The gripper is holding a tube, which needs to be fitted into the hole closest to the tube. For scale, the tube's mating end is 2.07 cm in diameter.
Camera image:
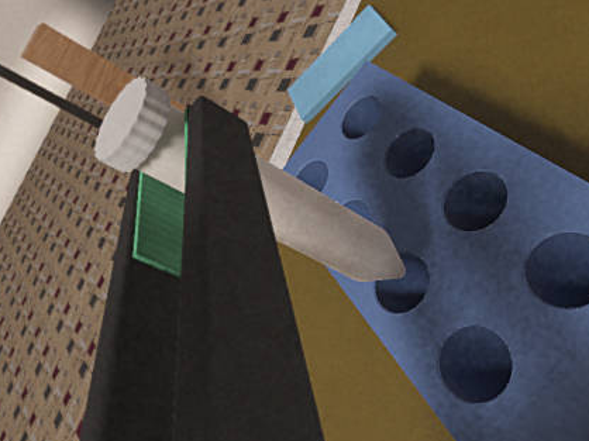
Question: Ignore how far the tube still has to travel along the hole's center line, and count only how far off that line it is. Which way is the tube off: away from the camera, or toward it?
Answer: toward
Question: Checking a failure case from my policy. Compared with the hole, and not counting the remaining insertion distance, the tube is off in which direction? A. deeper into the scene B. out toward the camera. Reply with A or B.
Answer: B
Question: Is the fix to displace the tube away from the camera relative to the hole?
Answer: Yes
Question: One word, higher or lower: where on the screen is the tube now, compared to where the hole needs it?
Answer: higher
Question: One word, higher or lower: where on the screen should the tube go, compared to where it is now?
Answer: lower
